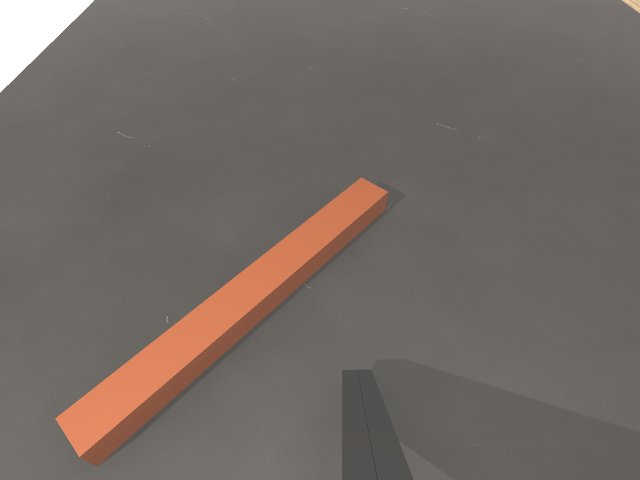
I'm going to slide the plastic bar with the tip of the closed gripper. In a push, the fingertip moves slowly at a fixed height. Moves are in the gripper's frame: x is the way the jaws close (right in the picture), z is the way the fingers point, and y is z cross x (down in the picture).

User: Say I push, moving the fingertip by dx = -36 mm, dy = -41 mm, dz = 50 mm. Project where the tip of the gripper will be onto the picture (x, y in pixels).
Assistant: (267, 250)

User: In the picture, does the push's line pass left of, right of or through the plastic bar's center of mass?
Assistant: Right of it

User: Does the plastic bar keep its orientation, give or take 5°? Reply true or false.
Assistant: false

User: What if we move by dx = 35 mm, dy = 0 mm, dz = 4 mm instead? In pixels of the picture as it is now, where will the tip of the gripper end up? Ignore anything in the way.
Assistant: (452, 379)

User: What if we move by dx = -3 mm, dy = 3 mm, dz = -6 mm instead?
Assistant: (349, 403)

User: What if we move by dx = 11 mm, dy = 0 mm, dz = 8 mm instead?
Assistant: (385, 376)

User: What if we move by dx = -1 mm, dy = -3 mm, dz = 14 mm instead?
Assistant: (350, 361)
